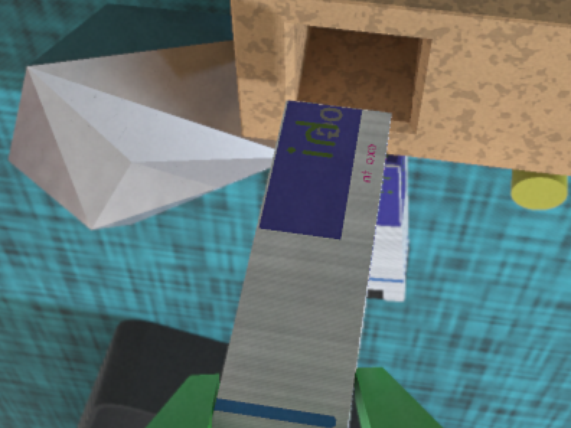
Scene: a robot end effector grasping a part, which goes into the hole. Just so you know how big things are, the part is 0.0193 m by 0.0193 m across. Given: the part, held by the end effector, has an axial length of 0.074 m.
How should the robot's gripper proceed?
It's lined up and straight, so slide it straight in.
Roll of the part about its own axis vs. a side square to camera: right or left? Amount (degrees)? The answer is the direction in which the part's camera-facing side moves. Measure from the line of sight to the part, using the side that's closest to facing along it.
Left, 5 deg
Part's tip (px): (337, 136)
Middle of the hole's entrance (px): (354, 81)
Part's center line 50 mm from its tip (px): (293, 377)
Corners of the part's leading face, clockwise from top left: (291, 100), (386, 112), (379, 170), (292, 159)
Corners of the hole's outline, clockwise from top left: (293, 29), (422, 44), (409, 128), (293, 114)
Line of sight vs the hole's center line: 47 deg
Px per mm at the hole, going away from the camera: 3.4
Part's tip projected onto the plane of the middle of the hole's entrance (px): (346, 80)
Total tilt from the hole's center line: 1 deg
